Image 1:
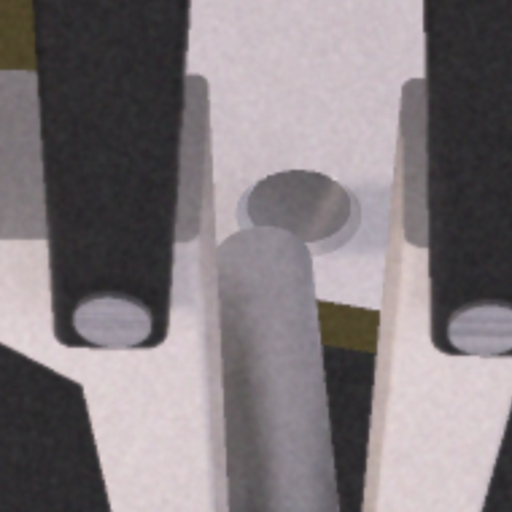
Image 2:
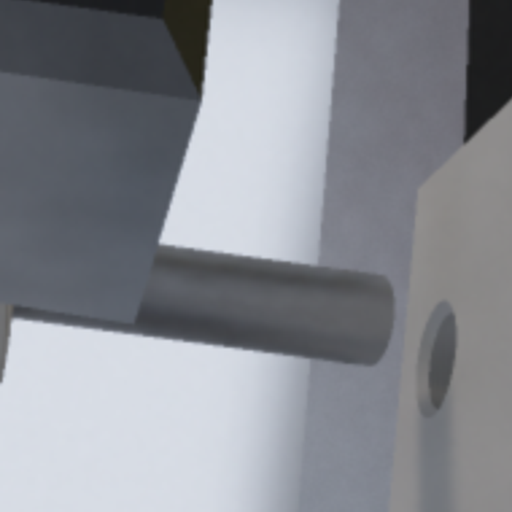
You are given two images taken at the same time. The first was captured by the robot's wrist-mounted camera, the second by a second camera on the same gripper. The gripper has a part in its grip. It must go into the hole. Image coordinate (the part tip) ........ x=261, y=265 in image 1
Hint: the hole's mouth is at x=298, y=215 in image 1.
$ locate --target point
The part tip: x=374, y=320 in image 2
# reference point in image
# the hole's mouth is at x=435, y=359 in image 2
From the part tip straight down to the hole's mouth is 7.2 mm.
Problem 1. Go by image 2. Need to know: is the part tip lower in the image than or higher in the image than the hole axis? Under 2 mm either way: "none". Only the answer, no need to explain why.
Higher
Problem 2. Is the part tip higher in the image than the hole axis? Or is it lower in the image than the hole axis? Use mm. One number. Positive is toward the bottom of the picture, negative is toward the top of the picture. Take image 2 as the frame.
-3.5
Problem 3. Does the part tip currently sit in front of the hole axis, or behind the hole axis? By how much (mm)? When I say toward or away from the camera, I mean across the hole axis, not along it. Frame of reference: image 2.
Behind, 2.0 mm
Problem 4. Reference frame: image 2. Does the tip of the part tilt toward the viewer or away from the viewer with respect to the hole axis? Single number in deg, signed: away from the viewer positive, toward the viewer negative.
8.4
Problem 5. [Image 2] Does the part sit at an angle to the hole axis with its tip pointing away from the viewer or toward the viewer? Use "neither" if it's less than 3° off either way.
Away
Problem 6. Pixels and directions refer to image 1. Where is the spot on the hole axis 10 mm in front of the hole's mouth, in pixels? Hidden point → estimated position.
x=296, y=285
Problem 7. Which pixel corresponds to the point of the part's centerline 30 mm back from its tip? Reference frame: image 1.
x=278, y=472
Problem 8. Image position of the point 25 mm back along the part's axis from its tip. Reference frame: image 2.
x=173, y=292
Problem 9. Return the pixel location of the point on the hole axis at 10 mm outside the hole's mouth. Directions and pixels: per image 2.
x=350, y=345
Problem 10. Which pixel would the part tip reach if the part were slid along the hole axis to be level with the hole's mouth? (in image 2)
x=434, y=330
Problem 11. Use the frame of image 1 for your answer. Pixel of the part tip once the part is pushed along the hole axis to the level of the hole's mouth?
x=263, y=216
